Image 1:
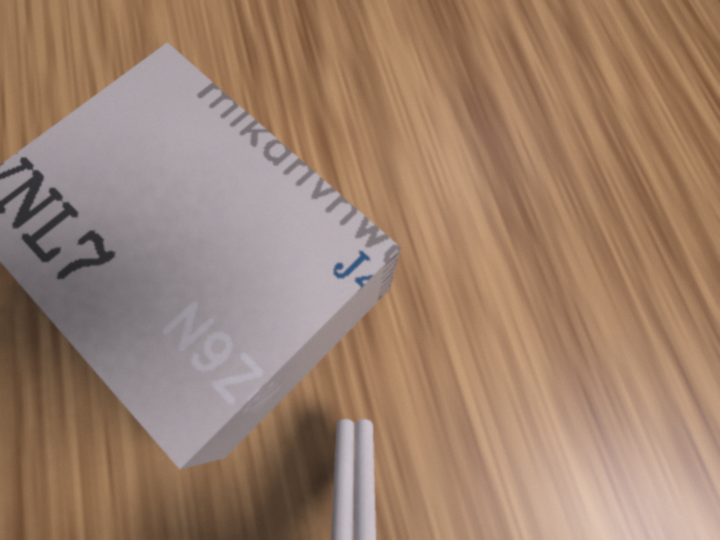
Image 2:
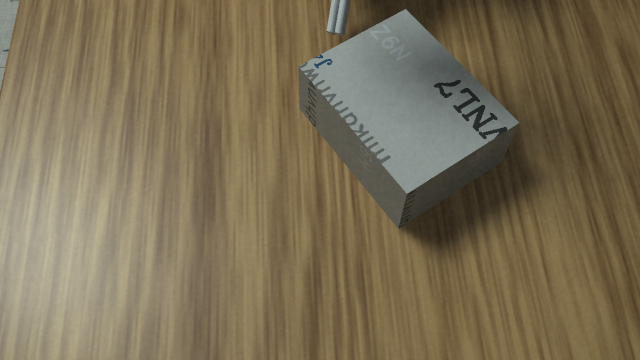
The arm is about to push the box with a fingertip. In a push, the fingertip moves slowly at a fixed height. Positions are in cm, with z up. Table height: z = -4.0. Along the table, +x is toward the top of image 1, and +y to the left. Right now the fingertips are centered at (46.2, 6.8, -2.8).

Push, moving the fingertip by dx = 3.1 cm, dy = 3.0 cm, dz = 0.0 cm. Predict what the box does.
It slides along with almost no turn.

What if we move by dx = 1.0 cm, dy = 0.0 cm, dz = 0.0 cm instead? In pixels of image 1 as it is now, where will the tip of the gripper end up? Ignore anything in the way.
(354, 399)

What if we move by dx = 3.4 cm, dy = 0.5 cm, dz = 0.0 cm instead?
(334, 304)

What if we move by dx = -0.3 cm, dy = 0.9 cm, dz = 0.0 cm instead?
(318, 453)

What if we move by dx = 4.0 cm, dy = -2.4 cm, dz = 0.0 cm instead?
(443, 283)
